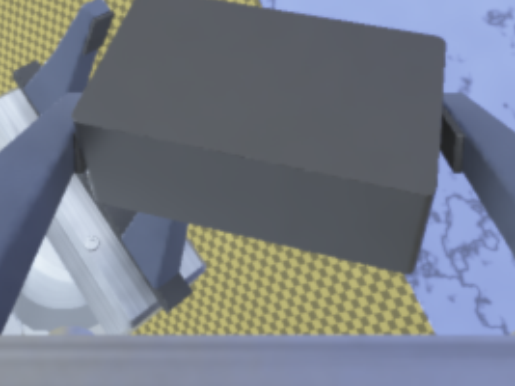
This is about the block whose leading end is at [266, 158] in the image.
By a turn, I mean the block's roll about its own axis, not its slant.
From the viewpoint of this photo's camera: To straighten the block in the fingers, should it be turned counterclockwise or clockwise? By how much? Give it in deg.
counterclockwise, 14.9°
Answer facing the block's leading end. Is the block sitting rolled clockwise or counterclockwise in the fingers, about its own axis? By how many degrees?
counterclockwise, 14.9°
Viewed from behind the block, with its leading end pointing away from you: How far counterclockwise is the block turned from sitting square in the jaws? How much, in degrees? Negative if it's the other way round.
-14.9
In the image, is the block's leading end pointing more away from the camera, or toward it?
away
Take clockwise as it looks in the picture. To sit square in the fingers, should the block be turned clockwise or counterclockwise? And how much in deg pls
counterclockwise, 14.9°
